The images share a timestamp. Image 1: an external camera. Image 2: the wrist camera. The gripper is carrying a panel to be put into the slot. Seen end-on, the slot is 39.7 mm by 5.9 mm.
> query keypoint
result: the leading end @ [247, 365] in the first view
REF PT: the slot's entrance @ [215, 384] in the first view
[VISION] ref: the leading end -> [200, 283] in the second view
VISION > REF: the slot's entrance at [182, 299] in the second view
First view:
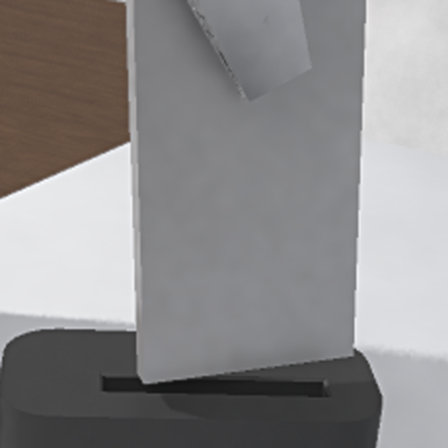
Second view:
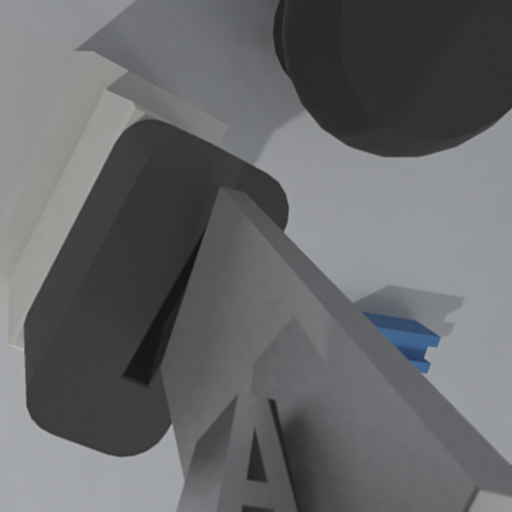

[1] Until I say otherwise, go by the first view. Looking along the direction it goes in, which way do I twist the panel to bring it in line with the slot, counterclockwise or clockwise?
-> Twist it 13° clockwise.
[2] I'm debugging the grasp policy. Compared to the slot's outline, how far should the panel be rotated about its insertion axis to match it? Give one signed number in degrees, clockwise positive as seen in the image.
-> 13°
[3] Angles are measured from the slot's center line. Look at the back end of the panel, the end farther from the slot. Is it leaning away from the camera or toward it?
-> Away
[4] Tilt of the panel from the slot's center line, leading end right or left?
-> right
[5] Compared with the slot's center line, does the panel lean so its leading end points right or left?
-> right
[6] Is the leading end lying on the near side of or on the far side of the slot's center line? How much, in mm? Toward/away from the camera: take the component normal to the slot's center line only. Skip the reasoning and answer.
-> far side, 1 mm
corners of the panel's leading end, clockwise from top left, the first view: [137, 374], [343, 347], [353, 357], [144, 385]
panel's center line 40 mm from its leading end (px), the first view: [248, 142]
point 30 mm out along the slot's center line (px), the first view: [229, 227]
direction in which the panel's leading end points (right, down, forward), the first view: [0.00, 0.94, 0.34]
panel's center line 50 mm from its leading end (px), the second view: [272, 446]
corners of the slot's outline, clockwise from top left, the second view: [219, 206], [244, 218], [148, 386], [123, 376]
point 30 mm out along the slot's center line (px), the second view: [232, 373]
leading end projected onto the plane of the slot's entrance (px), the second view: [195, 276]
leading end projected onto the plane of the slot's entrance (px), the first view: [245, 385]
